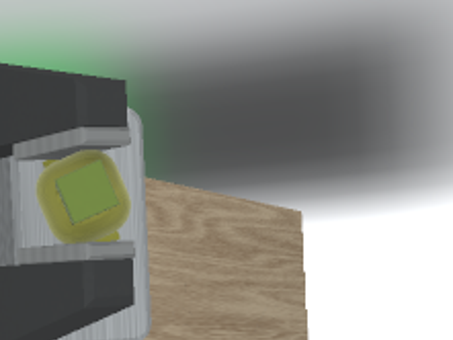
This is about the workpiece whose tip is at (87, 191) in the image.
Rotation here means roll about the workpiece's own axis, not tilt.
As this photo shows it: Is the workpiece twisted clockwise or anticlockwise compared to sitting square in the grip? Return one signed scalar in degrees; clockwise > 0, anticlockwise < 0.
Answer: -21
